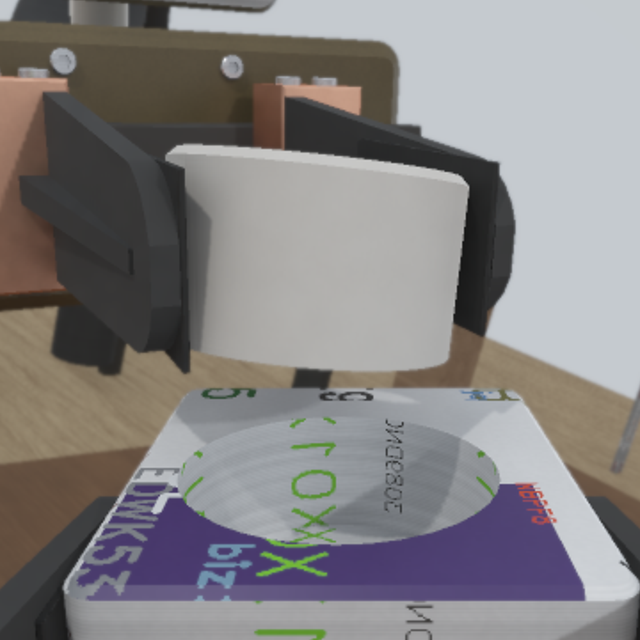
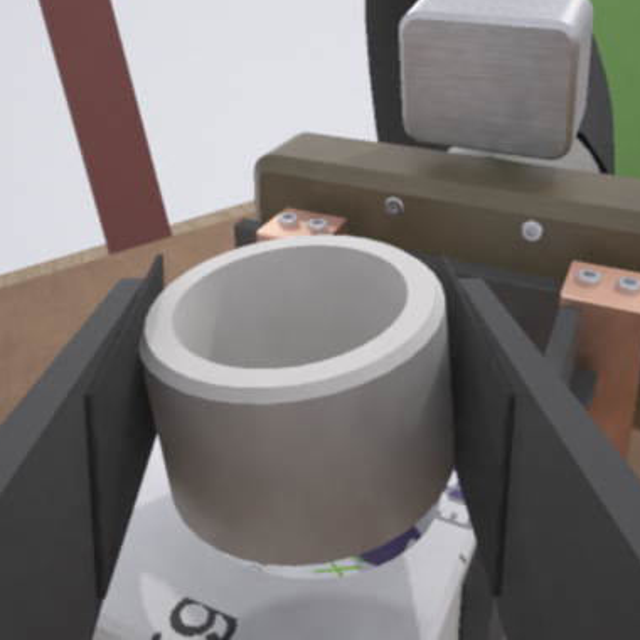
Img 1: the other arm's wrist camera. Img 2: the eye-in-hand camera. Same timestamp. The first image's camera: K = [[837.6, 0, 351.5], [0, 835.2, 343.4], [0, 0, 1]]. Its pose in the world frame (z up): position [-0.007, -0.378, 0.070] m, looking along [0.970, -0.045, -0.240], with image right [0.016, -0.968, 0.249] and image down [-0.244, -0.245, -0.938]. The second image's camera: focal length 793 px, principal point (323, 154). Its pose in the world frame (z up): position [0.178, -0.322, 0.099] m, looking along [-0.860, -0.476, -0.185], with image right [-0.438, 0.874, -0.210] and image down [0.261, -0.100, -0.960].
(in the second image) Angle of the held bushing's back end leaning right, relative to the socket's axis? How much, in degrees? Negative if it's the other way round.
-7
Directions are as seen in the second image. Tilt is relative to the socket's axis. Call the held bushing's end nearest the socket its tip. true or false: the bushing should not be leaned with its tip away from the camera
true
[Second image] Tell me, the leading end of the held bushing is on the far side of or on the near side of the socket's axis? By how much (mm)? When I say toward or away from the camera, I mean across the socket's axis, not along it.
Near side, 11.3 mm
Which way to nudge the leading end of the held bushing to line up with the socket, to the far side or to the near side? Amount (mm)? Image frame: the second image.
Far side, 11.3 mm
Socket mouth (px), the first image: (338, 469)
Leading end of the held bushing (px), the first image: (303, 340)
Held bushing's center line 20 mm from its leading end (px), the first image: (317, 184)
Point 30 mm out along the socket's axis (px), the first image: (337, 222)
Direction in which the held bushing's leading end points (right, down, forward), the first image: [-0.10, 0.98, 0.15]
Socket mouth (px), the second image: (312, 475)
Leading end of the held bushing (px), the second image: (312, 448)
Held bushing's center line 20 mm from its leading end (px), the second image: (292, 317)
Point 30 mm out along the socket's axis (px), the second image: (314, 297)
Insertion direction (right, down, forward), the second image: [-0.01, 0.95, 0.30]
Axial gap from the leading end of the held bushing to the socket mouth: 13.6 mm
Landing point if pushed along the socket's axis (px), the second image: (311, 532)
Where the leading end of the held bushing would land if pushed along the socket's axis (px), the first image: (304, 439)
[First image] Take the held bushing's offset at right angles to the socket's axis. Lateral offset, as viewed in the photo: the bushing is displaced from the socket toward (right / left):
Left
